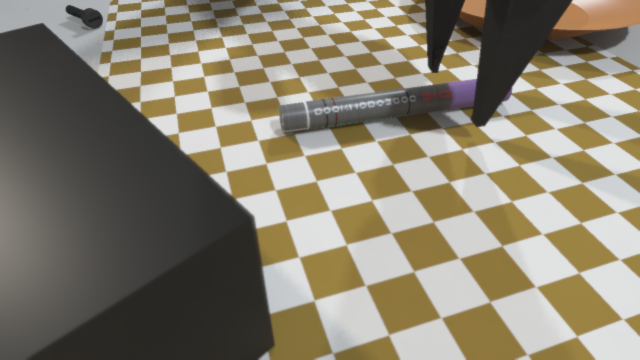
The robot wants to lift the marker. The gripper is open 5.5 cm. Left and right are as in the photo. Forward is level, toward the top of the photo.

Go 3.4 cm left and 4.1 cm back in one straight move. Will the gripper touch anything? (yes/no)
yes
